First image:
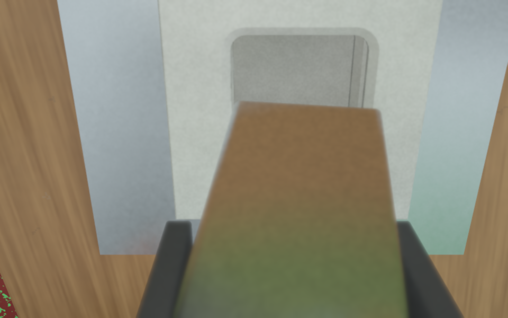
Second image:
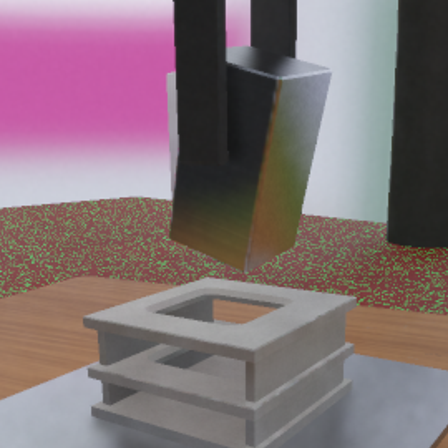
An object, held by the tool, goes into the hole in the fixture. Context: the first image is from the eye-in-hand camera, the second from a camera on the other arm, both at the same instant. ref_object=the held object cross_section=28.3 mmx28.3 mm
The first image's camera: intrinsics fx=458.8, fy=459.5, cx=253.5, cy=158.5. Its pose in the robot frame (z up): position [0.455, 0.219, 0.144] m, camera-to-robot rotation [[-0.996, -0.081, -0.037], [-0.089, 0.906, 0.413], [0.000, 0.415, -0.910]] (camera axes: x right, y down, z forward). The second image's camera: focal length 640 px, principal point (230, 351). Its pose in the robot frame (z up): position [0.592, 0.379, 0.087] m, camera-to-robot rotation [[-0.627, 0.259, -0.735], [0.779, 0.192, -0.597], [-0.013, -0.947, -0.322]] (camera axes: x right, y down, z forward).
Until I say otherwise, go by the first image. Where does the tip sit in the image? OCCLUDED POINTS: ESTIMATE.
(303, 159)
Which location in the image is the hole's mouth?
(298, 105)
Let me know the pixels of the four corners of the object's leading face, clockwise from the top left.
(237, 101), (379, 109), (360, 208), (242, 199)
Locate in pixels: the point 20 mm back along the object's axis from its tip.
(297, 231)
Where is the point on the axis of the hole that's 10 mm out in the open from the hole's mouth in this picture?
(301, 118)
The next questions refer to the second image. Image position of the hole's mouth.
(219, 304)
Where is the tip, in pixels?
(232, 243)
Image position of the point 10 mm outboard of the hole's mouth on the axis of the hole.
(219, 273)
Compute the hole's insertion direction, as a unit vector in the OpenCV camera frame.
[0.01, 0.95, 0.32]
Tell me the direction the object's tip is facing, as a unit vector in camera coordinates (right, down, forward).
[-0.14, 0.82, 0.56]
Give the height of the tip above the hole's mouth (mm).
20.0
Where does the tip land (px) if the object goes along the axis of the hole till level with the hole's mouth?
(233, 307)
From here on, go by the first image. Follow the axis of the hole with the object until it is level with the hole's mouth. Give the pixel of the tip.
(295, 126)
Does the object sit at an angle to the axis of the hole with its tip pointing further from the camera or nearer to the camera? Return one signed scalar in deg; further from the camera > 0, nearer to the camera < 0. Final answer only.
-14
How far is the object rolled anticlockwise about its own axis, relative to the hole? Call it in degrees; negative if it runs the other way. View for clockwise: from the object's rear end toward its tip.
0
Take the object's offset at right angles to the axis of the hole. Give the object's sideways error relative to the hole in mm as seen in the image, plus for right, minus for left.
-1.9 mm
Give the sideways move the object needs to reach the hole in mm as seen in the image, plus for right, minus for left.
+1.9 mm
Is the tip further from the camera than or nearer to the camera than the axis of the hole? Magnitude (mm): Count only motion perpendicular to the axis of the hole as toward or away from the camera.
5.2 mm further
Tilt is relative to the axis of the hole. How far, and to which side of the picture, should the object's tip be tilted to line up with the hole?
12° to the left
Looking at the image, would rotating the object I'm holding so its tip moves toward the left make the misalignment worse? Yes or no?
No
